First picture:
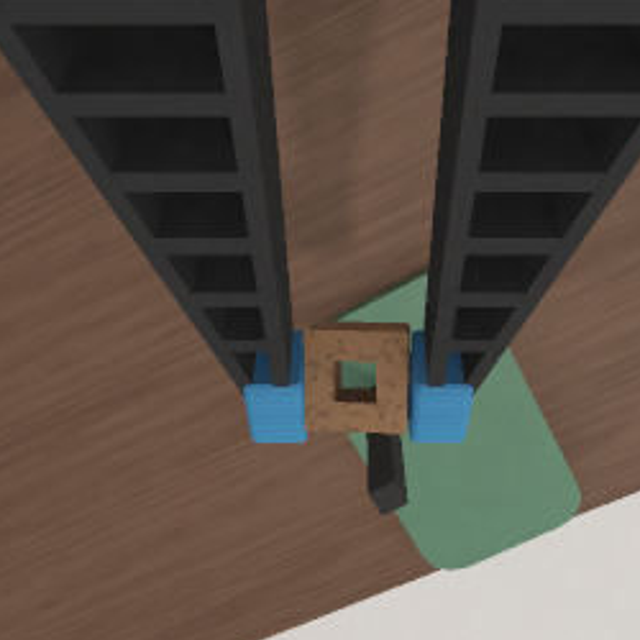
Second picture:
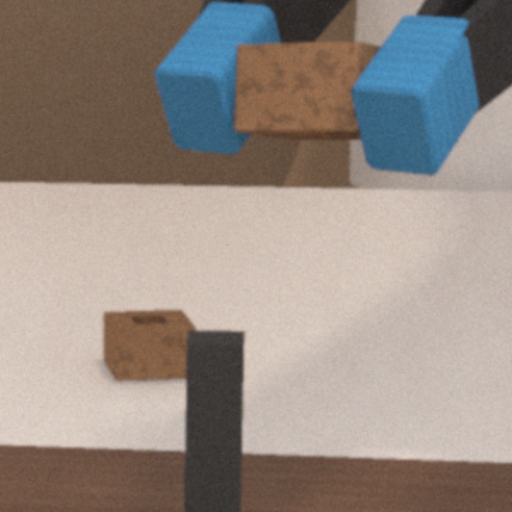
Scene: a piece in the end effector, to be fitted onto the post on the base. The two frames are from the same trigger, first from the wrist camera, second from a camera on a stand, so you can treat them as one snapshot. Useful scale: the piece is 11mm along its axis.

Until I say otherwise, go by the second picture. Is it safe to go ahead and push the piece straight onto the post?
No. Tilt the piece's rear end 12 deg to the near side, pivoting on its leading end. Twist it 29 deg counterclockwise, as seen from its rear end. Move the piece 12.0 mm left and 35.3 mm to the near side. Then push it straight on.
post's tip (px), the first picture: (388, 498)
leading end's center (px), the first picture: (361, 369)
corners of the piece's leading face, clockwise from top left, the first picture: (313, 320), (410, 322), (408, 417), (313, 414)
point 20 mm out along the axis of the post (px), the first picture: (392, 554)
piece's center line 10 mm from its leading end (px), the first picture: (356, 381)
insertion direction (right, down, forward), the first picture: [0.00, -0.40, 0.92]
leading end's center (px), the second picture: (323, 136)
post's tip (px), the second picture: (215, 337)
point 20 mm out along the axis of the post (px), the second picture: (219, 158)
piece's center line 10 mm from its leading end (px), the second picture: (326, 54)
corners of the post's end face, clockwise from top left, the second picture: (188, 329), (244, 330), (244, 344), (186, 343)
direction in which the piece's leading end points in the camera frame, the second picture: [-0.03, 1.00, 0.06]
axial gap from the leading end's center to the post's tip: 17.2 mm
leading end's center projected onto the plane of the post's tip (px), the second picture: (319, 271)
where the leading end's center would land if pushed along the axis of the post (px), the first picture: (360, 335)
